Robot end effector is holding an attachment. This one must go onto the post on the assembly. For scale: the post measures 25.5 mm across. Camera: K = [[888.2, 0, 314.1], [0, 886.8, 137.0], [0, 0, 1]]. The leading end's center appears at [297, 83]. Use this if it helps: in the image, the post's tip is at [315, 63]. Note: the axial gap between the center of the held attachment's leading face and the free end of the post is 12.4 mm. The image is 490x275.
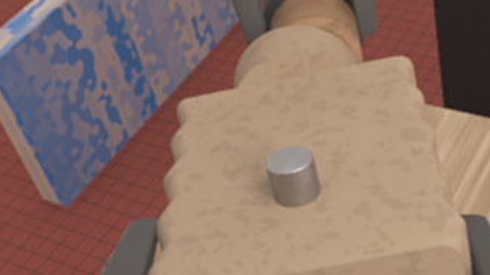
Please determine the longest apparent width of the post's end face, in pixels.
79 px
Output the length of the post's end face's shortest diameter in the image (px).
72 px
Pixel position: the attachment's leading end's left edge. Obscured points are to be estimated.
[234, 86]
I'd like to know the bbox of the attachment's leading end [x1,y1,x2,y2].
[234, 25, 359, 137]
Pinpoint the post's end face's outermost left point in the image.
[276, 65]
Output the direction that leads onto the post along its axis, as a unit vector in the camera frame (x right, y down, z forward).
[-0.02, -0.49, 0.87]
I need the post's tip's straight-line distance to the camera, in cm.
24.2 cm
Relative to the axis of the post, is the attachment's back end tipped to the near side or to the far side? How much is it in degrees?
far side, 1°
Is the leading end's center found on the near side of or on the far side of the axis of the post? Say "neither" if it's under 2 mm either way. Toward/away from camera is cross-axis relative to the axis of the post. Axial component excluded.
neither
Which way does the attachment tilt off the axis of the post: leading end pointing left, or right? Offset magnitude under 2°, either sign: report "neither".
neither
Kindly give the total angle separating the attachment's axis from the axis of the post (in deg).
2°
